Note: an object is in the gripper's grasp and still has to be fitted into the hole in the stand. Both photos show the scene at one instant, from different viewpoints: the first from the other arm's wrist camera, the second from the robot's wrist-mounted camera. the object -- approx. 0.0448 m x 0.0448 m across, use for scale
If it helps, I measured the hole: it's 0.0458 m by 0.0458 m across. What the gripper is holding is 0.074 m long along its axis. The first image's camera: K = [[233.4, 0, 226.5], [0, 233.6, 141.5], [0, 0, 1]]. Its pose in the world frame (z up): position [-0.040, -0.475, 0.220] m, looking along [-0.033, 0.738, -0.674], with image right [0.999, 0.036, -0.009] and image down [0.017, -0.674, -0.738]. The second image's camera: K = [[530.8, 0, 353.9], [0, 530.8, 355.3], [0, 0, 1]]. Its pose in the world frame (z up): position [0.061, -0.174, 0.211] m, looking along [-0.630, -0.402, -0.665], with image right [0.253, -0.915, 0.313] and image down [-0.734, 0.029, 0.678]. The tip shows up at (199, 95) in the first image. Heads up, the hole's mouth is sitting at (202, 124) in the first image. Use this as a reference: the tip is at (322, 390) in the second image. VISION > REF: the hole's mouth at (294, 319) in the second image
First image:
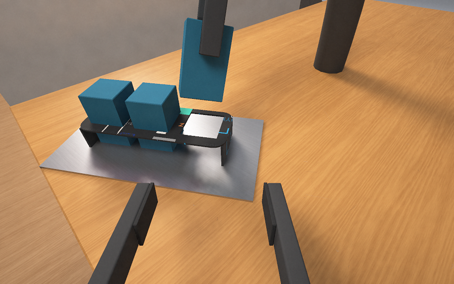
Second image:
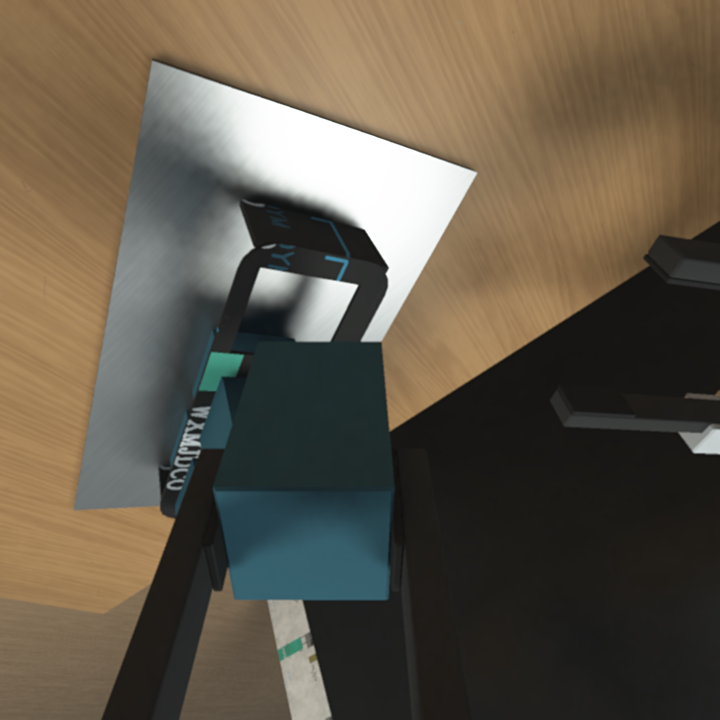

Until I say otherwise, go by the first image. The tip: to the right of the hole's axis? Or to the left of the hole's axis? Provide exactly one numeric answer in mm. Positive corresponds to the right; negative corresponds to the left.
-1.0
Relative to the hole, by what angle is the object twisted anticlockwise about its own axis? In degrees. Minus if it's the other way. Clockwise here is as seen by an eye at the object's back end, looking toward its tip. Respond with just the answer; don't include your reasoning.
22
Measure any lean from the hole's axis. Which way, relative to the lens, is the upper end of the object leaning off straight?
Away from the lens
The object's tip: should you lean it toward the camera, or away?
away
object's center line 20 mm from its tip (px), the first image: (201, 77)
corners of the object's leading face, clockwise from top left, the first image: (179, 89), (214, 93), (221, 102), (180, 97)
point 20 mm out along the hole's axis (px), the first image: (201, 111)
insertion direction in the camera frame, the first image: [0.01, 0.74, 0.67]
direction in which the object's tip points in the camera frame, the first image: [-0.16, 0.92, 0.36]
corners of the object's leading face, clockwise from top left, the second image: (261, 342), (379, 342), (376, 434), (270, 434)
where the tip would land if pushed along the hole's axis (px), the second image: (295, 321)
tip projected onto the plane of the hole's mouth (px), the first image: (202, 124)
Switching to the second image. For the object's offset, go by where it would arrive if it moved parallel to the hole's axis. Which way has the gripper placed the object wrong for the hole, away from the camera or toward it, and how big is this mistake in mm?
Away from the camera, 1.1 mm.
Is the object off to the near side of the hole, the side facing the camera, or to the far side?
far
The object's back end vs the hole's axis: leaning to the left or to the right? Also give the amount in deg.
15° left
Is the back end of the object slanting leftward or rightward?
It slants leftward.
